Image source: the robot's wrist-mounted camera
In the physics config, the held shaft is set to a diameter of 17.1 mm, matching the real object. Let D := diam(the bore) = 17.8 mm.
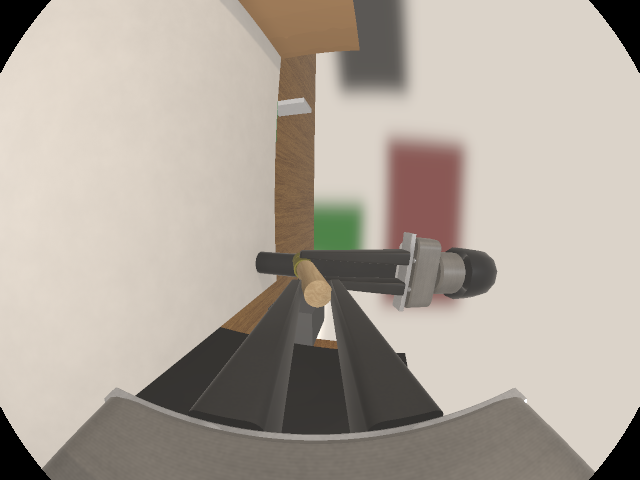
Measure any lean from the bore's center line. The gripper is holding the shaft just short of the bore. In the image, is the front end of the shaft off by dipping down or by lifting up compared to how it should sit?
down

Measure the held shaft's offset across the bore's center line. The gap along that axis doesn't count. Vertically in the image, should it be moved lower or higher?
Lower
